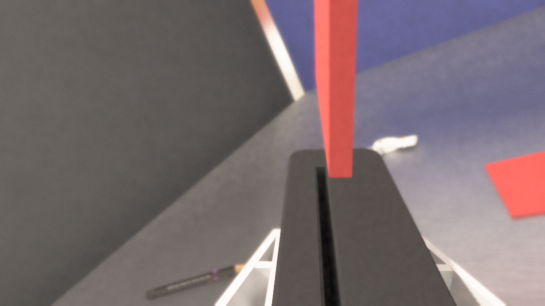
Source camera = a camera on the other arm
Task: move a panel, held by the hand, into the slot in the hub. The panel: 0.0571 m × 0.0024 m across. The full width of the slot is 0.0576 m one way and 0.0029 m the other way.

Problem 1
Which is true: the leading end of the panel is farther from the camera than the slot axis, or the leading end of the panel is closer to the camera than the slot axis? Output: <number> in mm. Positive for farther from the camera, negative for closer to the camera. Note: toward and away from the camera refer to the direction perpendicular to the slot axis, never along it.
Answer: -5.8
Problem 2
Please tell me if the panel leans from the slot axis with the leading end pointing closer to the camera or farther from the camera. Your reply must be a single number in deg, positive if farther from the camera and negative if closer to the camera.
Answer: 0
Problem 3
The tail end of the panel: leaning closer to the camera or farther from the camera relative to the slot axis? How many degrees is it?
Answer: 0 deg
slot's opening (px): (325, 217)
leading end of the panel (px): (326, 107)
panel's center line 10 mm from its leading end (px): (325, 51)
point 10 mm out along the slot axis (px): (325, 181)
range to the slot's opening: 8.1 cm
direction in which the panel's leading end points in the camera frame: [0.07, 0.92, 0.40]
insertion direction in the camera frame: [0.07, 0.91, 0.40]
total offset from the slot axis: 5.8 mm
